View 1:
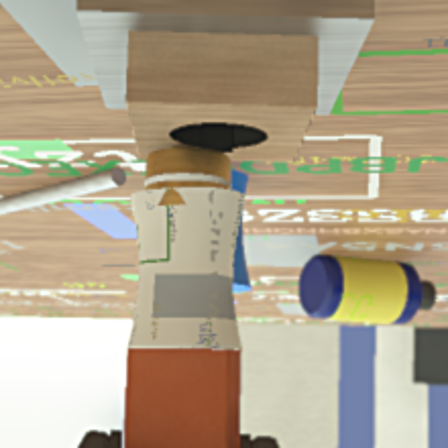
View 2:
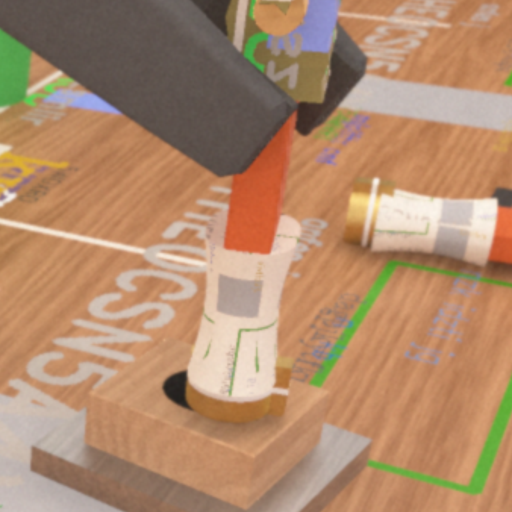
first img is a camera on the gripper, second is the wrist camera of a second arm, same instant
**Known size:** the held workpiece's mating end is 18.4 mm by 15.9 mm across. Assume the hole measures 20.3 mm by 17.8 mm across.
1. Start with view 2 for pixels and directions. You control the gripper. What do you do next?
Turn the held workpiece 20.9 degrees clockwise, as seen from its tail end. Shift the held workpiece 4 mm to the left and 8 mm away from the viewer. Then guide it straight in.

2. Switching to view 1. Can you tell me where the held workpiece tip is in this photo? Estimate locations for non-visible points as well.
(188, 157)

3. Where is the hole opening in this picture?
(218, 136)

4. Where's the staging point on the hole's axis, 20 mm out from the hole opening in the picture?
(215, 246)

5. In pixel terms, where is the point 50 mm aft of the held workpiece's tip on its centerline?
(181, 429)

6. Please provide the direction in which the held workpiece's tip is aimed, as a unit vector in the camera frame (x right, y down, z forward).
[0.03, -0.99, 0.11]

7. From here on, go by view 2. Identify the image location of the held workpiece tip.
(227, 402)

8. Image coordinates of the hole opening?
(208, 390)

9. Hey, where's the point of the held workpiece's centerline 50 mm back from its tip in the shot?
(264, 153)

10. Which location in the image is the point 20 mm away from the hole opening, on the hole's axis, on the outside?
(220, 300)

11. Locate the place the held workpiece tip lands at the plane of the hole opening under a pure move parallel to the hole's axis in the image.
(226, 413)

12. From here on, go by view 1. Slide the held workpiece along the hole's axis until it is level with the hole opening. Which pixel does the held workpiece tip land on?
(188, 145)

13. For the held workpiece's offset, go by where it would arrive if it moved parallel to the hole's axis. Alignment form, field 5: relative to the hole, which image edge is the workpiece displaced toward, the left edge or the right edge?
Left edge

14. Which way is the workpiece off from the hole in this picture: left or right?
left
